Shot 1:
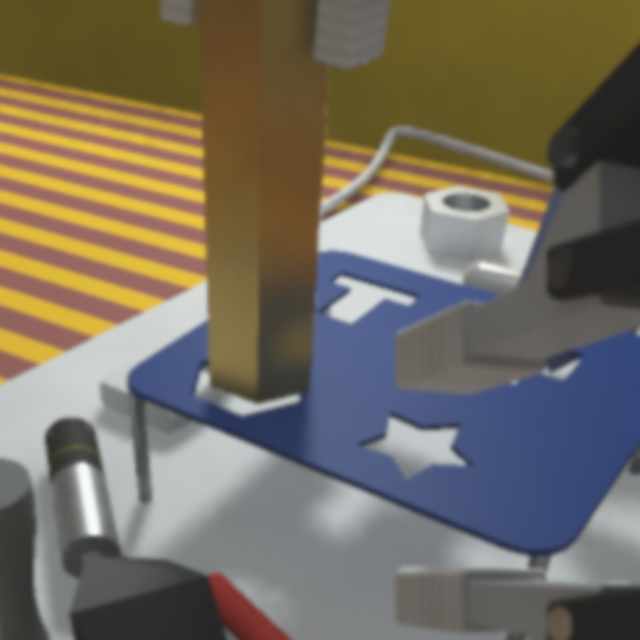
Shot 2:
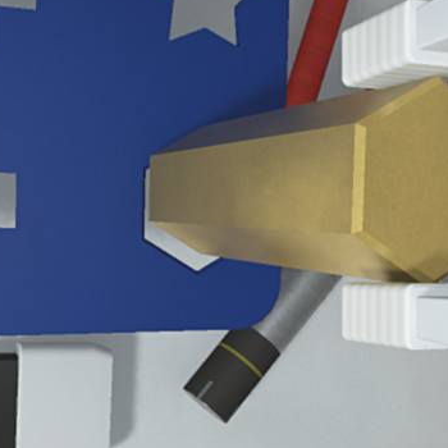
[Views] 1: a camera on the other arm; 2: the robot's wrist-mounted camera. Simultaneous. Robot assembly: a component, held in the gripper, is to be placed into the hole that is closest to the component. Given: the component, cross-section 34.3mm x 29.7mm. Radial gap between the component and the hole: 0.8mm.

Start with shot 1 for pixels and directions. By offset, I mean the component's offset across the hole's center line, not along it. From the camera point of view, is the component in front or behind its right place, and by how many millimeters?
In front, 1 mm
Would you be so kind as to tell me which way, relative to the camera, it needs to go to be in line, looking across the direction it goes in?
Away from the camera
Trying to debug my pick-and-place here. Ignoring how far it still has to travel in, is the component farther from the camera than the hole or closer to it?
Closer
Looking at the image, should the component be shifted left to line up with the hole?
Yes
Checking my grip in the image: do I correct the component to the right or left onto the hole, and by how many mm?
Left, 4 mm
